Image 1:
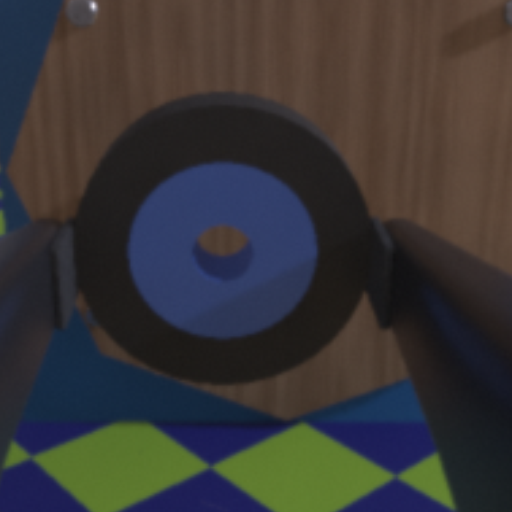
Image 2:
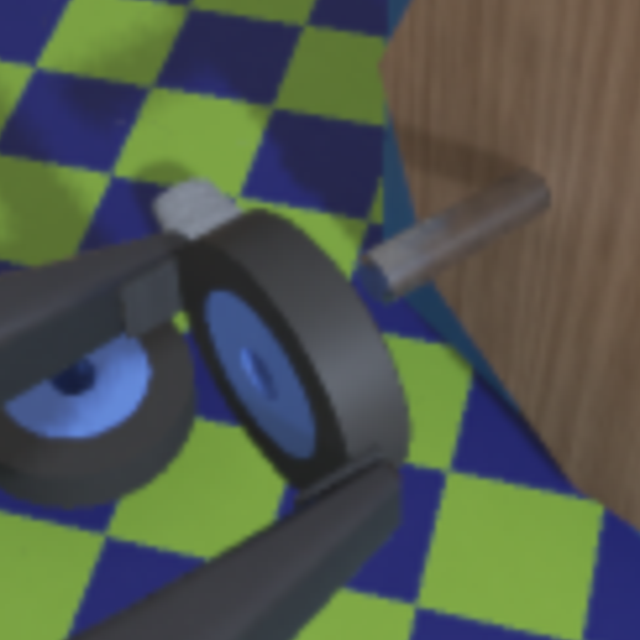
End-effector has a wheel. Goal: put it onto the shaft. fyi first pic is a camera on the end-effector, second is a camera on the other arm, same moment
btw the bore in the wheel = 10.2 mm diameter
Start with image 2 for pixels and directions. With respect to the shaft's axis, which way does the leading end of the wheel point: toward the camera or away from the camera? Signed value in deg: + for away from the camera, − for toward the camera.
0

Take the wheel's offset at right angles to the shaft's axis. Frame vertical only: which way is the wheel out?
Toward the bottom

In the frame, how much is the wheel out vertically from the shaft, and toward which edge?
4 mm, toward the bottom edge

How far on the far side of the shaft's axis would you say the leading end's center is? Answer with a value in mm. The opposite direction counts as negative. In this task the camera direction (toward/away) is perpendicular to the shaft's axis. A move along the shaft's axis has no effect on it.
-1

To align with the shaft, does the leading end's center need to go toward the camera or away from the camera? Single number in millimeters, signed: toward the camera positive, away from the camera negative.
-1

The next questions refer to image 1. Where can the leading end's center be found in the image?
(222, 229)

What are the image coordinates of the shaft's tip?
(201, 200)

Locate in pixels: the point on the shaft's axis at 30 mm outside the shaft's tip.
(197, 254)

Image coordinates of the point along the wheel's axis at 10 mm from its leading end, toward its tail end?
(222, 248)

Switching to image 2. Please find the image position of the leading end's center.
(321, 338)

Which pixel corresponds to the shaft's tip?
(370, 282)

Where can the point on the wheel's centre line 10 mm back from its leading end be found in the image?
(272, 367)

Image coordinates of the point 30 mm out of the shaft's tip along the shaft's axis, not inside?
(225, 364)

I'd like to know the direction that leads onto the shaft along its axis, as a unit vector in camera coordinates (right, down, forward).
[0.82, -0.43, 0.38]

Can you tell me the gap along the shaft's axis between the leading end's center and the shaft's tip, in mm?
13 mm

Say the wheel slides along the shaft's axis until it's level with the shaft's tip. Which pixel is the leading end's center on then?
(384, 302)

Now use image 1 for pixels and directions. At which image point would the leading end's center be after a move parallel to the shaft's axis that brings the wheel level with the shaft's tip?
(222, 207)
